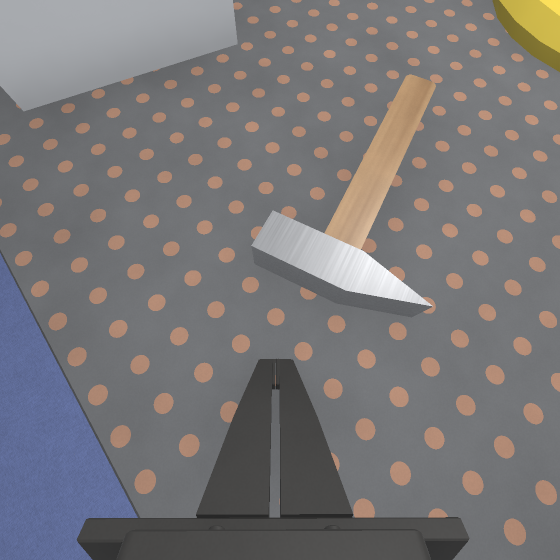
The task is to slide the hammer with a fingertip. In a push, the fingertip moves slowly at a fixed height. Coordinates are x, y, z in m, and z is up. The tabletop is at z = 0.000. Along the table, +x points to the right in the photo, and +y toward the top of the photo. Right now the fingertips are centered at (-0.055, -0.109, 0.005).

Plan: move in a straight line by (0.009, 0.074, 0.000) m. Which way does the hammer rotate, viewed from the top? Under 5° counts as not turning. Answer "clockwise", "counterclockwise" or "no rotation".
clockwise

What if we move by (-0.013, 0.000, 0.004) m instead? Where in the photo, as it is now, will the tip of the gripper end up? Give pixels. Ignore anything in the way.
(251, 360)
